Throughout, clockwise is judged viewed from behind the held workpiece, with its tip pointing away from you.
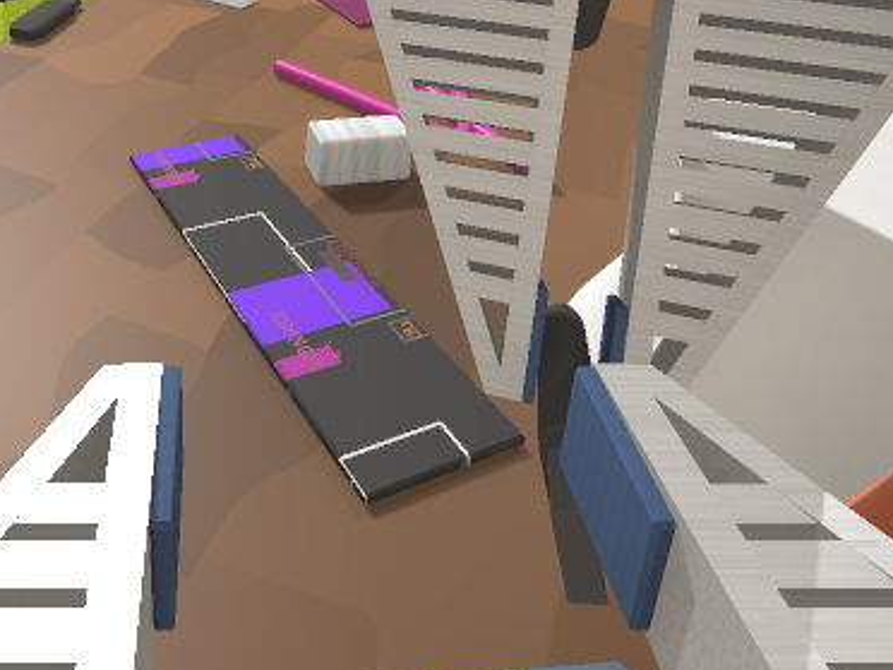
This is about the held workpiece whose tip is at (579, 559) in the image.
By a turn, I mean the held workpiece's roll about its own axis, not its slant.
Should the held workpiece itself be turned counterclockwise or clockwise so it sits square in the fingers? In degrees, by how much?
counterclockwise, 18 degrees
